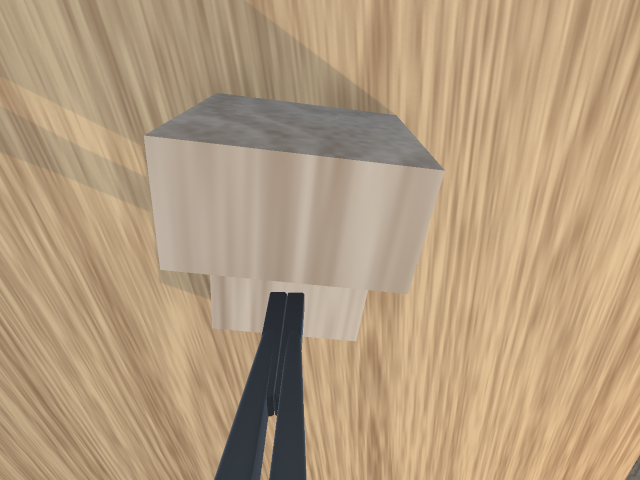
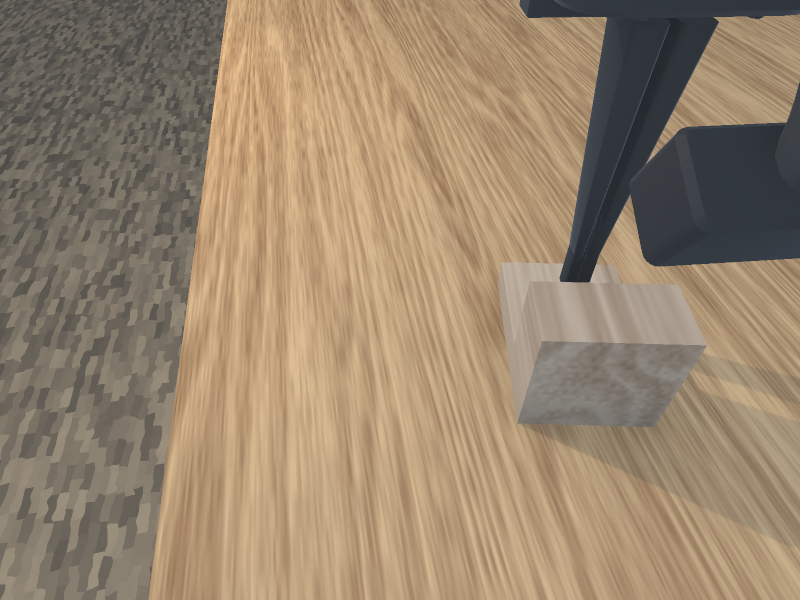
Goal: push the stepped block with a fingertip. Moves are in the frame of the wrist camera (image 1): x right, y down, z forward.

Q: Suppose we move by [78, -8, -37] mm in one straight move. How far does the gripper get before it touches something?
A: All the way

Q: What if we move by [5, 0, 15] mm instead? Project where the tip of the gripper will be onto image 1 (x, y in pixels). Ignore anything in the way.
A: [303, 294]

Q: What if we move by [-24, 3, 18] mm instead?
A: [231, 300]
